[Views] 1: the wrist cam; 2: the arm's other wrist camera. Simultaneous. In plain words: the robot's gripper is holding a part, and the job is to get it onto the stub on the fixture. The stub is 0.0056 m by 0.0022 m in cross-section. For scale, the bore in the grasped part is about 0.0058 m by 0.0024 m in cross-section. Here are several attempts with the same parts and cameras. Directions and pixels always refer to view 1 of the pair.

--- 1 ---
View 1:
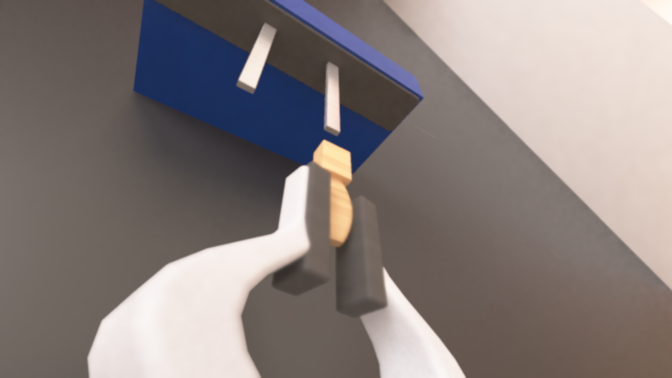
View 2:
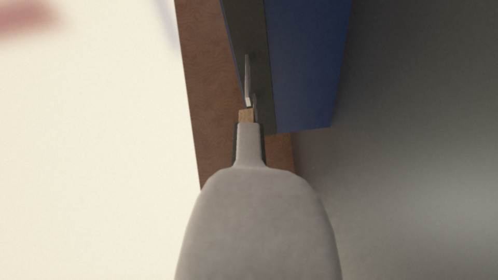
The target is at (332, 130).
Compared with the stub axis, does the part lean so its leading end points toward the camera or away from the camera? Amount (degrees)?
0 degrees
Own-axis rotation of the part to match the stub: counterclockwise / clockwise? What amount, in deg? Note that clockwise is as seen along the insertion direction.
0 degrees
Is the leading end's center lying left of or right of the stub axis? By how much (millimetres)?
0 mm
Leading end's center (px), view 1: (331, 152)

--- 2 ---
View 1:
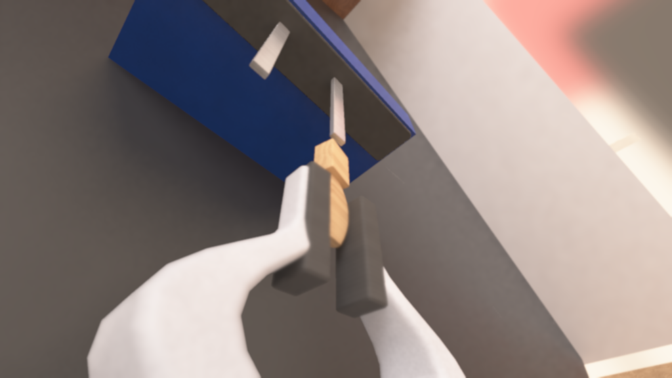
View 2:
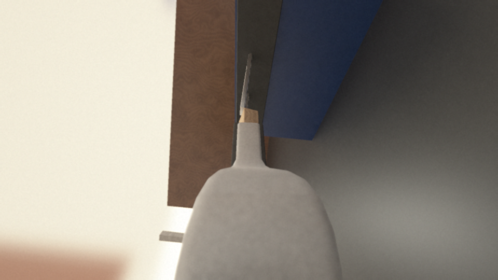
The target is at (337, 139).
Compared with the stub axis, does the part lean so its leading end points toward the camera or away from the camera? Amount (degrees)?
Toward, 7 degrees
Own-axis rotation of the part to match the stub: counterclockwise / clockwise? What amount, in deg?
Counterclockwise, 14 degrees
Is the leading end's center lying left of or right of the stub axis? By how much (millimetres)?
Left, 2 mm
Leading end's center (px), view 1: (331, 152)

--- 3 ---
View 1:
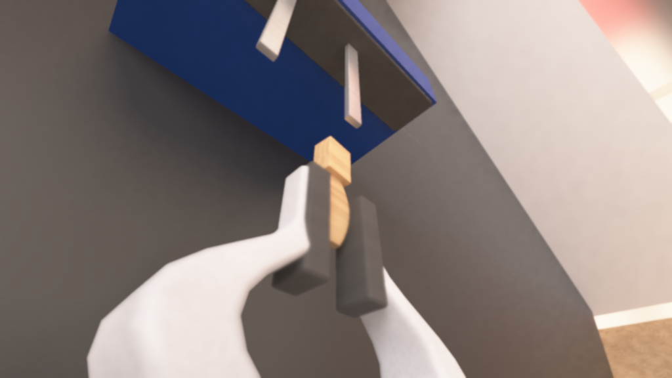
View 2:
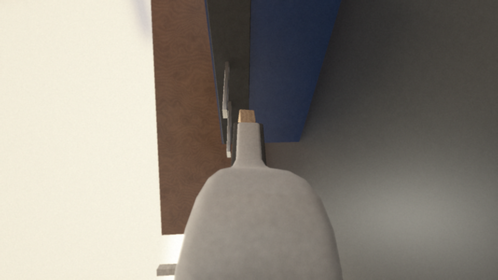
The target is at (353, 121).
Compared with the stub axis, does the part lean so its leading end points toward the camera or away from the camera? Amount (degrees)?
Toward, 2 degrees
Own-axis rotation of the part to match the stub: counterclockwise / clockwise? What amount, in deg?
Counterclockwise, 7 degrees
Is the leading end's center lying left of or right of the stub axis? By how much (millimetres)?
Left, 6 mm
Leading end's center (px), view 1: (332, 149)

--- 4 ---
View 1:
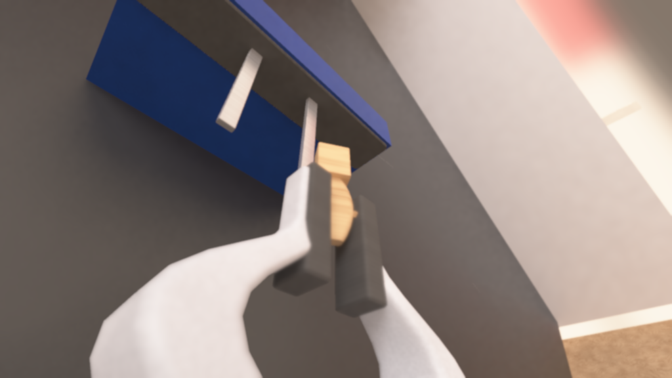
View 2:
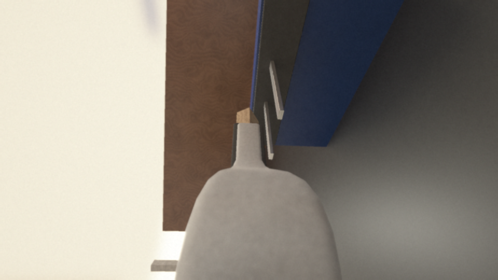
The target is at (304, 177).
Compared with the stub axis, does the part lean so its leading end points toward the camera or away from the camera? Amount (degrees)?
0 degrees
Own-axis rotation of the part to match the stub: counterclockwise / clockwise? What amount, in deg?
Clockwise, 30 degrees
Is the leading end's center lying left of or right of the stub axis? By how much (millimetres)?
Right, 9 mm
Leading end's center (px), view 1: (331, 152)

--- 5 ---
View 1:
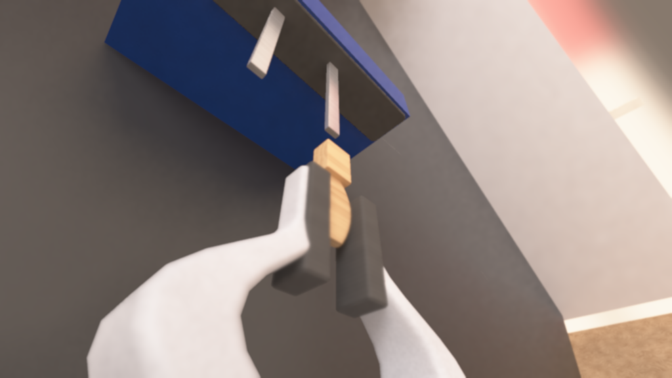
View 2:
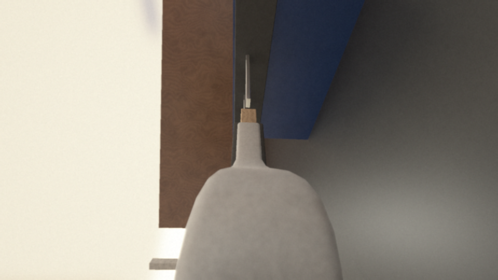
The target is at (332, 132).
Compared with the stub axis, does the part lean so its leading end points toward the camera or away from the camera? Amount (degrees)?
0 degrees
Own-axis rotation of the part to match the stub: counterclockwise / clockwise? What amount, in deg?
0 degrees
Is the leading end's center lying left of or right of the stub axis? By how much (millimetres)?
0 mm
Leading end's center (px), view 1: (332, 152)
